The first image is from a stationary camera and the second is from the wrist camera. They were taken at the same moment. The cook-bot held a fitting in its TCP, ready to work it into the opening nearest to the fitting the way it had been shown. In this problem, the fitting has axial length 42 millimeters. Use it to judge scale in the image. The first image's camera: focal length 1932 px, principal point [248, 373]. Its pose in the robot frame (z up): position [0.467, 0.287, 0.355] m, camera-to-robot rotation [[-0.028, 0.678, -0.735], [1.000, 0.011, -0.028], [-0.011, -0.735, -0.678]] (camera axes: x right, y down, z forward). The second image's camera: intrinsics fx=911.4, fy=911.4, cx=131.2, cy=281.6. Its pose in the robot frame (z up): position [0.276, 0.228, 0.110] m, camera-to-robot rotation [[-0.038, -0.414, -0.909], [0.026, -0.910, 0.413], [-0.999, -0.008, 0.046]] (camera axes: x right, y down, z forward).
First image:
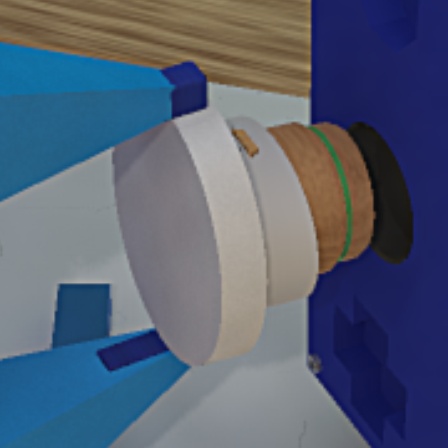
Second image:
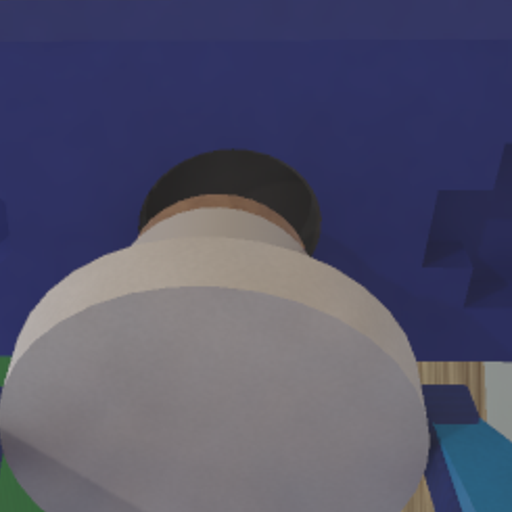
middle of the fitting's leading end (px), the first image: [342, 189]
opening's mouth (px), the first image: [376, 193]
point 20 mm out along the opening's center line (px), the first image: [294, 220]
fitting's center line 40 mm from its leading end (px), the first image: [171, 229]
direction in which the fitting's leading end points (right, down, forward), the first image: [0.91, -0.24, 0.35]
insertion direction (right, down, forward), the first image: [0.89, -0.31, 0.32]
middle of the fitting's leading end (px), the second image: [218, 263]
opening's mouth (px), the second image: [229, 229]
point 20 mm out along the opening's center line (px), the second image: [234, 300]
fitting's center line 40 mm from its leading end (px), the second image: [208, 442]
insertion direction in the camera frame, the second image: [0.04, -0.61, 0.79]
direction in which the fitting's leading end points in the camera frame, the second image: [0.11, -0.63, 0.77]
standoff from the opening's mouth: 7.0 mm
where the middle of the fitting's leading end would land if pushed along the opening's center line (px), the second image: [217, 240]
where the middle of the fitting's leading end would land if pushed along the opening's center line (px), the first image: [371, 180]

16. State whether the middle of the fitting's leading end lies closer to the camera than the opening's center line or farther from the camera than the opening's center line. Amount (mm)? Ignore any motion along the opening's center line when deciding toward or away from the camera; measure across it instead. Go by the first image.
farther, 0.5 mm

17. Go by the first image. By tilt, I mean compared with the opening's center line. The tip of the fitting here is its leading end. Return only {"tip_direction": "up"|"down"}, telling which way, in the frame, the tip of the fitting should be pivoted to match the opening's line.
{"tip_direction": "up"}

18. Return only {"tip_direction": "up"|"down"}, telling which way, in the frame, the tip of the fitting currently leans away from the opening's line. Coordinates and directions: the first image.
{"tip_direction": "down"}

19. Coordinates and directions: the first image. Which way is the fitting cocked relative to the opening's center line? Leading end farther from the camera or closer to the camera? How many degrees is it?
farther, 1°

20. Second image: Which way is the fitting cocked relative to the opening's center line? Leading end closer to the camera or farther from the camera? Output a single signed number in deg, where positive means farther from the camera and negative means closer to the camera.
-1

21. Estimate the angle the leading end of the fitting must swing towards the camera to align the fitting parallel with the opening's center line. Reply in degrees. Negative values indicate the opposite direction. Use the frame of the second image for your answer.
-1
